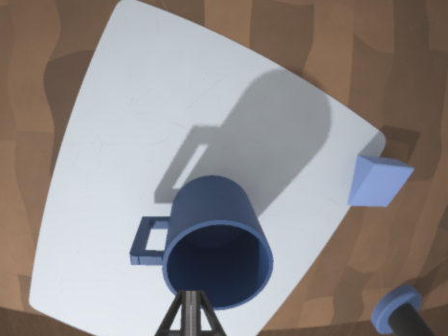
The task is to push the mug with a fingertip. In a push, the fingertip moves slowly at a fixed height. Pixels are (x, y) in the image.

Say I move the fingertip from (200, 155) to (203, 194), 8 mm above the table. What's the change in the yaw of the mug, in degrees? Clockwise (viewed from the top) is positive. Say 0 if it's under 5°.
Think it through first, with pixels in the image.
In the image, it goes mostly down.
The center of mass is at (207, 233). Projected to the push's height, it's at (206, 217).
The push's line passes through the center of mass.
Pushing down, through the center of mass, slides it with almost no turn.
Answer: 0
